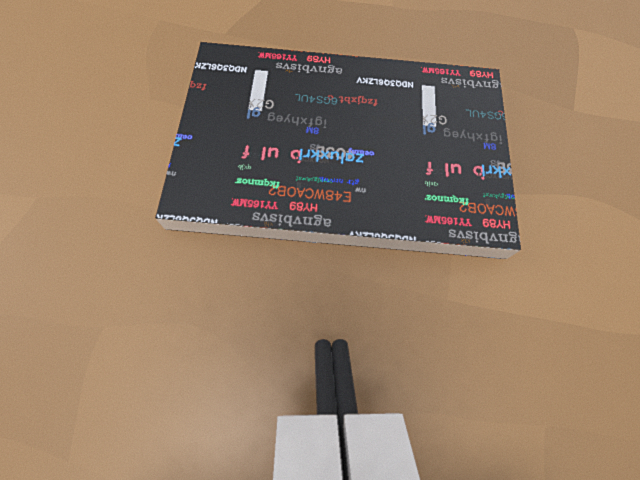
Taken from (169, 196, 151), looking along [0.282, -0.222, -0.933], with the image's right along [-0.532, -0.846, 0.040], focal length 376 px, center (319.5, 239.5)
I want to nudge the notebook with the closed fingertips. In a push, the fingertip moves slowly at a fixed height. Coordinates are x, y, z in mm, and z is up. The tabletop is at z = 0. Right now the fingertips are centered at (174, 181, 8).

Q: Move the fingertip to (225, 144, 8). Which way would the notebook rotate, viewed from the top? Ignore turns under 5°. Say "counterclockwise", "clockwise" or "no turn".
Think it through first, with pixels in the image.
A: The push goes from (331, 346) to (339, 195).
In the image, it goes mostly up.
The center of mass is at (343, 143).
The push's line passes through the center of mass.
Pushing up, through the center of mass, slides it with almost no turn.
Answer: no turn
